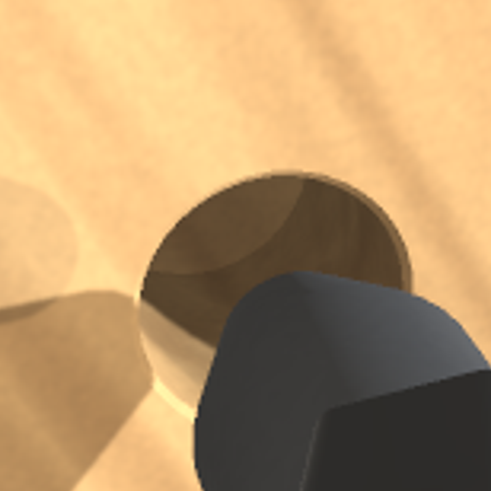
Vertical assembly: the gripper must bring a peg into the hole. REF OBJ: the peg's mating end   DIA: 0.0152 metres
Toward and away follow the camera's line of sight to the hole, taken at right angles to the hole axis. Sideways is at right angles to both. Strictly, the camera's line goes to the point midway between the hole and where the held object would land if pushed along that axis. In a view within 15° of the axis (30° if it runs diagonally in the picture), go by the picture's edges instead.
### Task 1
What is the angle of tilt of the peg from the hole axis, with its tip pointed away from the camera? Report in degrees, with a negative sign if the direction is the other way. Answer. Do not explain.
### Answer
0

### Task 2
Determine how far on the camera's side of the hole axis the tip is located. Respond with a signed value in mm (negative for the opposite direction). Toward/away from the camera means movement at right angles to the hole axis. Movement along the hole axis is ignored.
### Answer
3.5

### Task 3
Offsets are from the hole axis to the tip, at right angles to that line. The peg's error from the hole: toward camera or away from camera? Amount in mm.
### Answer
Toward camera, 3.5 mm.

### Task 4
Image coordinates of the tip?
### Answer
(294,341)

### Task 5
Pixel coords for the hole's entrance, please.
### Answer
(275,308)

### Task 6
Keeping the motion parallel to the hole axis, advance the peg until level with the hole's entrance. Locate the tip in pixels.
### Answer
(248,260)

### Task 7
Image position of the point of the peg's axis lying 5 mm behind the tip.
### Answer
(320,387)
